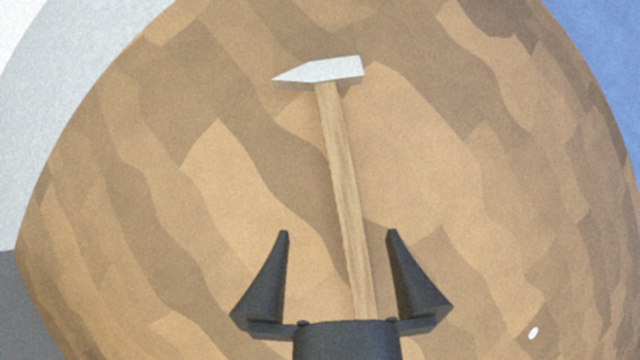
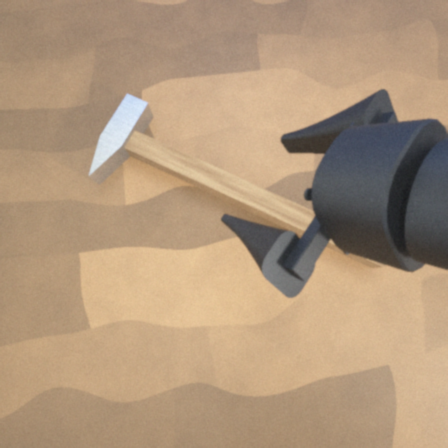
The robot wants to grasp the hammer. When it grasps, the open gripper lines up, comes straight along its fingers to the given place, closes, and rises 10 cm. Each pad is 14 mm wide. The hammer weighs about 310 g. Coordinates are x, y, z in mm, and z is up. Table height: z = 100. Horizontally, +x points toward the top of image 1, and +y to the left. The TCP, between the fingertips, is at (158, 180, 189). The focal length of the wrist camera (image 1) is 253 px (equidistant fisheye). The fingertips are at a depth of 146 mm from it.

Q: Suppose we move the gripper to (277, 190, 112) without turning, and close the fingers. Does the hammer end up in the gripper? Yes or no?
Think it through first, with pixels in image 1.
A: Open fingertips: (290, 94) and (351, 94)
Their height above the table: 12 mm
Way in: clear.
The fingers overlap it by 12 mm from their tips.
Width at the pads: 22 mm
Once gripped, the pads press on it about 5° from head-on.
Weight: about 310 g
Center of mass: (329, 95)
The pads can hold that.
Answer: Yes
